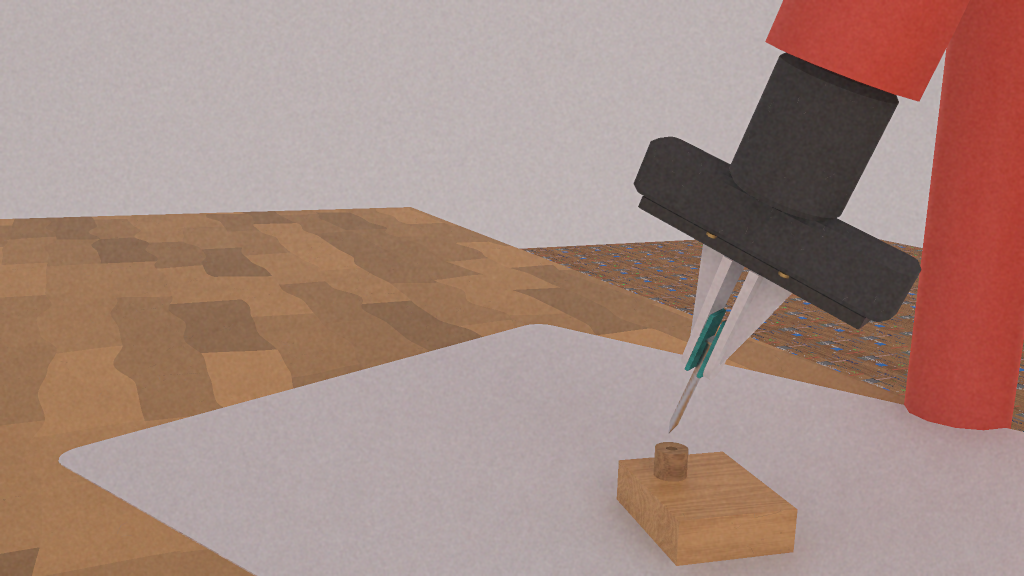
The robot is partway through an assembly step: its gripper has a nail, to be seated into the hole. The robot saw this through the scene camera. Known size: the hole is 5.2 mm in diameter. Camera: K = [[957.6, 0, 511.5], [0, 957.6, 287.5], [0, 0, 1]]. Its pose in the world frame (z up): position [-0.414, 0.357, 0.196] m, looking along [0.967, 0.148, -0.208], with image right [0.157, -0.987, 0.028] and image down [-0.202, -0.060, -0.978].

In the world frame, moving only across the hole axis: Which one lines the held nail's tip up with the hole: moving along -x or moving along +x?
+x

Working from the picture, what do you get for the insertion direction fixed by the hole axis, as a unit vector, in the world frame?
[0.00, 0.00, -1.00]

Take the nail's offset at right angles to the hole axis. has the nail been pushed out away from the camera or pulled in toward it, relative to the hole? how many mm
pulled in toward the camera, 3.7 mm

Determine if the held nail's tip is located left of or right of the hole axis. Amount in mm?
Left, 1.7 mm

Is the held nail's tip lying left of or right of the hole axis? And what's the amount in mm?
Left, 1.7 mm

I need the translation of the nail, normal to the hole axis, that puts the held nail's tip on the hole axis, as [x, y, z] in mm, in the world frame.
[3.6, -1.8, 0.0]

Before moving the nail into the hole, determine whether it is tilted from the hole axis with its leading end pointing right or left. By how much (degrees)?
Left, 19°

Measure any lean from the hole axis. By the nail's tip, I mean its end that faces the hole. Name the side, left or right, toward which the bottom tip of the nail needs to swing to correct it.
right

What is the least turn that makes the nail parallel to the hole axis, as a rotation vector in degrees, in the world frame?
[-19, 11, 0]

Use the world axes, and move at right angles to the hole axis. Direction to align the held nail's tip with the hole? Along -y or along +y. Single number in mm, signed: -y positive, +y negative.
1.8

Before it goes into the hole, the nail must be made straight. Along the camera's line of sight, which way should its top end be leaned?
Away from the camera

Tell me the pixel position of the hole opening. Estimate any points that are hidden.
(671, 448)

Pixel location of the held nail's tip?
(668, 433)

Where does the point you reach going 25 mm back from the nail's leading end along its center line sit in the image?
(690, 388)

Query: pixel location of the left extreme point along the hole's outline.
(666, 447)

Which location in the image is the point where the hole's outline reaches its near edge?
(671, 450)

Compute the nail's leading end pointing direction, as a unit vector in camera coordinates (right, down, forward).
[-0.31, 0.85, 0.42]

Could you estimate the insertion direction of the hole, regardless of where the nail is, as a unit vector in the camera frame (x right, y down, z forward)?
[-0.03, 0.98, 0.21]

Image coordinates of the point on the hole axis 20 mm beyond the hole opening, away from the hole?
(674, 406)

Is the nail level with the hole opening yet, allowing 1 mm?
No

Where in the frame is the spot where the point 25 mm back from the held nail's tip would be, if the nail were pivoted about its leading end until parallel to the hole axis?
(672, 380)

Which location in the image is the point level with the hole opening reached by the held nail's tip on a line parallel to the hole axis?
(667, 450)

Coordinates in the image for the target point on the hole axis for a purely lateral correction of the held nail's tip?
(672, 430)
